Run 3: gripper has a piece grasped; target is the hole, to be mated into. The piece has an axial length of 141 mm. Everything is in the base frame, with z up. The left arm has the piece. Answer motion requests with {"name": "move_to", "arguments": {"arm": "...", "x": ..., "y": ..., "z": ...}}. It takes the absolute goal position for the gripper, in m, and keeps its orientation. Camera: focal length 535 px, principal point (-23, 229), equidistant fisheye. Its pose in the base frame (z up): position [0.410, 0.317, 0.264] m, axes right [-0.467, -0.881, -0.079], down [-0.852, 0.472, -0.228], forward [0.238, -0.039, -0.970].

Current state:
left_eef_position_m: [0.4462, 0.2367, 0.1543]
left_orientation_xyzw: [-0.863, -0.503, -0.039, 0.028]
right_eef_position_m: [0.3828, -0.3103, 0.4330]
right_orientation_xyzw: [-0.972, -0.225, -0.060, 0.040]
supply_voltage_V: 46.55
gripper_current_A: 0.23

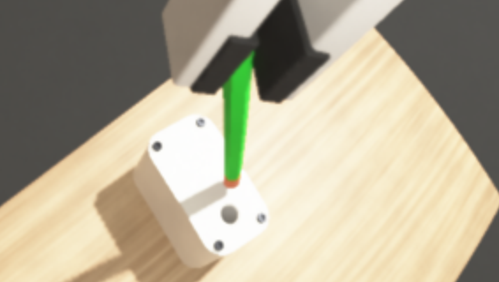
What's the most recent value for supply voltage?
46.55 V
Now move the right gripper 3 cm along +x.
{"name": "move_to", "arguments": {"arm": "right", "x": 0.4128, "y": -0.3103, "z": 0.4330}}
